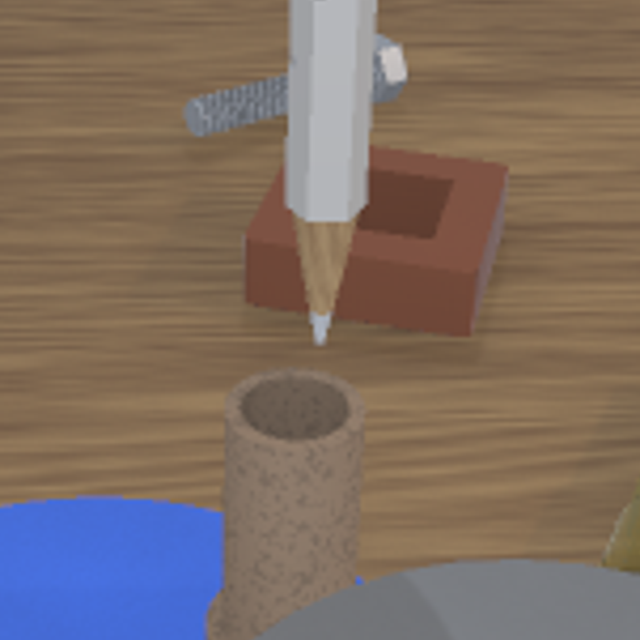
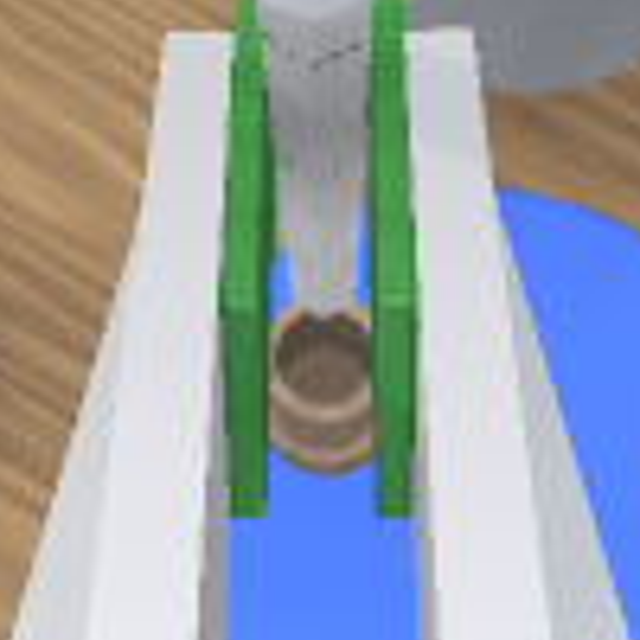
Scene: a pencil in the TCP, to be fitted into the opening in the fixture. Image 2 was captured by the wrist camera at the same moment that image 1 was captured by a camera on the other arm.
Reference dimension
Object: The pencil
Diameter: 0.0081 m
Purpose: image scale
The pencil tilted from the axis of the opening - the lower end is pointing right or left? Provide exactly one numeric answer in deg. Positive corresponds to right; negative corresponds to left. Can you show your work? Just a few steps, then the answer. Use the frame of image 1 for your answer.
Lower end at (319, 342)
30 mm back along its center line: (330, 81)
If it were straight, that would be at (330, 81)
The difference has a component of 0.0 px right
At about 10.33 px/mm, that's 0.0 / 10.33 = 0.0 mm
Its top leans asin(0.0 / 30) = 0° that way
Final answer: 0
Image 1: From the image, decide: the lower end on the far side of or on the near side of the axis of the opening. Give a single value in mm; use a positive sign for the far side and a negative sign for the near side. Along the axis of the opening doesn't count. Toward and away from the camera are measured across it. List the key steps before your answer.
Lower end at (319, 342), opening at (295, 407)
Gap along the axis ≈ 10.9 mm
Pushed straight in, it lands at (316, 426)
Its miss has a component of 17.8 px to the near side
Scale that way ≈ 5.41 px/mm
Offset = 17.8 / 5.41 = 3.3 mm
Final answer: -3.3
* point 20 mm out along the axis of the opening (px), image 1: (300, 250)
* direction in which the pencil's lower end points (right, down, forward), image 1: [-0.04, 0.86, 0.51]
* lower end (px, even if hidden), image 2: (325, 308)
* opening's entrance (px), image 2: (324, 357)
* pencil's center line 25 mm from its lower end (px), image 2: (324, 266)
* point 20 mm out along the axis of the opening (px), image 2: (324, 329)
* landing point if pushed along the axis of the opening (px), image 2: (326, 324)
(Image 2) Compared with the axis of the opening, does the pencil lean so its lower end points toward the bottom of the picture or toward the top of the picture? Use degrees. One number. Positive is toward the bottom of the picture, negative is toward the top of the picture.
0
